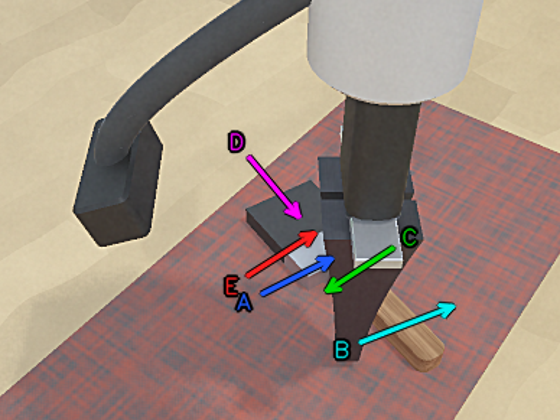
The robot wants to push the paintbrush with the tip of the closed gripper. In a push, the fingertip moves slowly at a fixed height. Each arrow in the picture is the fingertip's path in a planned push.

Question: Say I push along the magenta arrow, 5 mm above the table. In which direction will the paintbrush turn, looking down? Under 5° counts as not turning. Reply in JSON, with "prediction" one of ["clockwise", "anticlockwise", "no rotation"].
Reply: {"prediction": "no rotation"}
